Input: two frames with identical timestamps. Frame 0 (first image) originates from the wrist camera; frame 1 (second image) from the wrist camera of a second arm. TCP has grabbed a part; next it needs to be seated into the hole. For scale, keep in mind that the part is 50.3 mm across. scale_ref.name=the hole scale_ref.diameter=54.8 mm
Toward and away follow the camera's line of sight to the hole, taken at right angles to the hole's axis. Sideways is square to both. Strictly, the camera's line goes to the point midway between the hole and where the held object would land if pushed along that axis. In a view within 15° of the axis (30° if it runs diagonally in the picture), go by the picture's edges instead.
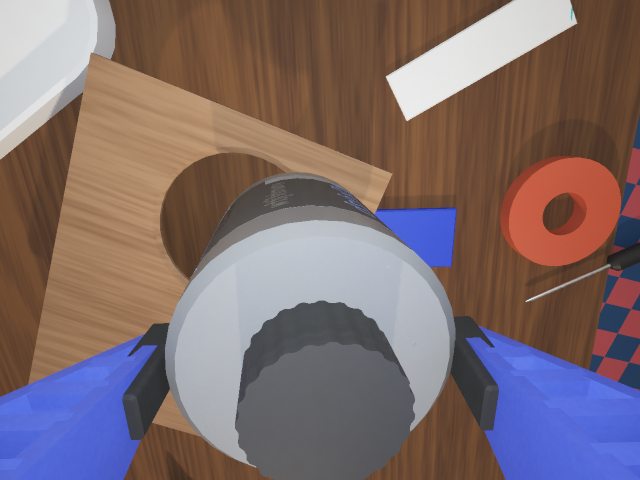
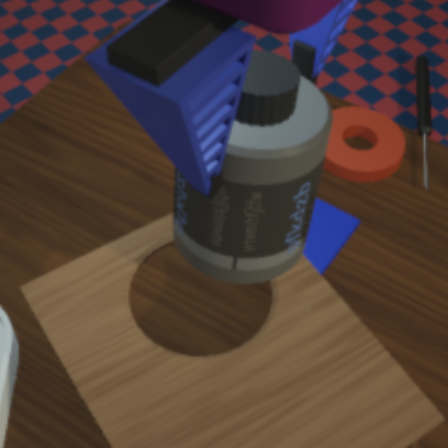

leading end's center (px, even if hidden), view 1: (296, 249)
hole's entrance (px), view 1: (236, 232)
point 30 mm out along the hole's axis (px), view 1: (215, 261)
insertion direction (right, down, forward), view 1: [-0.02, -0.31, 0.95]
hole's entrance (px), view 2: (200, 291)
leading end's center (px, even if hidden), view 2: (239, 235)
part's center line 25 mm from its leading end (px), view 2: (245, 187)
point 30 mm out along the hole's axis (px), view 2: (199, 242)
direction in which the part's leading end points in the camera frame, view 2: [-0.11, 0.67, 0.73]
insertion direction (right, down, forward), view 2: [-0.05, 0.61, 0.79]
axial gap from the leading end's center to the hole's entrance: 13.3 mm
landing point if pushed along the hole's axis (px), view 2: (238, 256)
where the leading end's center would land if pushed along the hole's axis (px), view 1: (298, 237)

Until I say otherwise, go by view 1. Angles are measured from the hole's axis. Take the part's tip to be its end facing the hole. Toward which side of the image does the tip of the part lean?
Left

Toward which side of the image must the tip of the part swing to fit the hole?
Right

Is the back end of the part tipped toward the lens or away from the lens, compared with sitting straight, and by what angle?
Toward the lens, 2.5°

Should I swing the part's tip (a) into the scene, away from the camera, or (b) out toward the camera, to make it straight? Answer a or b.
b
